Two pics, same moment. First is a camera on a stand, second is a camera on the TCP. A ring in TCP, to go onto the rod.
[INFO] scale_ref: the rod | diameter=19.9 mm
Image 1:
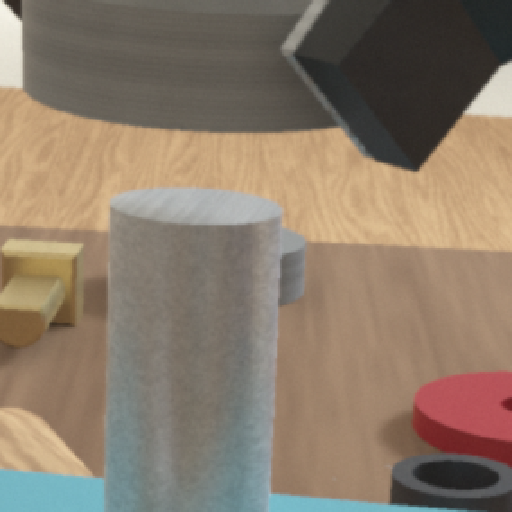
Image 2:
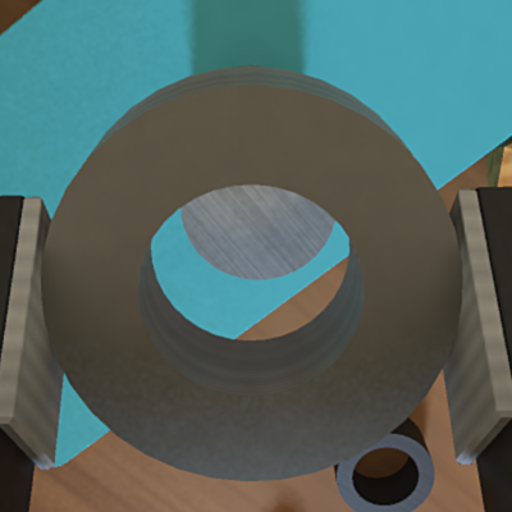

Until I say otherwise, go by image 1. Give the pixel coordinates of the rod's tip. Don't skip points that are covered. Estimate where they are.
(196, 205)
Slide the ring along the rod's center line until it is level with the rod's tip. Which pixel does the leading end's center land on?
(206, 207)
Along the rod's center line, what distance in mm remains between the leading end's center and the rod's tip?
13 mm
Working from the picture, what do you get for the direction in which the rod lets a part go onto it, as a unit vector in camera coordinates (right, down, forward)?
[-0.08, 0.95, 0.31]
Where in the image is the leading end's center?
(210, 94)
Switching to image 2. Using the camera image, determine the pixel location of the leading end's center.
(250, 248)
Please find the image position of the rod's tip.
(258, 207)
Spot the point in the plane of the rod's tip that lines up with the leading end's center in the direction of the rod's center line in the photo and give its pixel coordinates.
(247, 209)
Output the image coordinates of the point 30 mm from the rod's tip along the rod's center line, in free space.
(270, 316)
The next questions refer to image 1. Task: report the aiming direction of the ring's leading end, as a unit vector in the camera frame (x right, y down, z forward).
[-0.07, 0.94, 0.35]
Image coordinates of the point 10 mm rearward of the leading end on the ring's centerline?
(212, 4)
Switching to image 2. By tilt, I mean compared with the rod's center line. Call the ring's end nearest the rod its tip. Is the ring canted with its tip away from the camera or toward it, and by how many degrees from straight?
Tip away from the camera, 1.9°
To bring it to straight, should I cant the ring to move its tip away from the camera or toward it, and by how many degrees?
Tip toward the camera, 1.9°
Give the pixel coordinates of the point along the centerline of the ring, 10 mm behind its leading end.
(250, 284)
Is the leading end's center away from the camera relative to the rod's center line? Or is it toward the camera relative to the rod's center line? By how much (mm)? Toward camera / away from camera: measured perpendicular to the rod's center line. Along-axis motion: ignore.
0 mm
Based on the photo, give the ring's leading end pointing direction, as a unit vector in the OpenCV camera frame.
[0.02, -0.21, 0.98]
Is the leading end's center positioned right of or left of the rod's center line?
Left
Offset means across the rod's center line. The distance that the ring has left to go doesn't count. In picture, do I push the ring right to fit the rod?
Yes
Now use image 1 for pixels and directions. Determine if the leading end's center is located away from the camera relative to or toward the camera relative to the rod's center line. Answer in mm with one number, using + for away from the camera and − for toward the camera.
-1
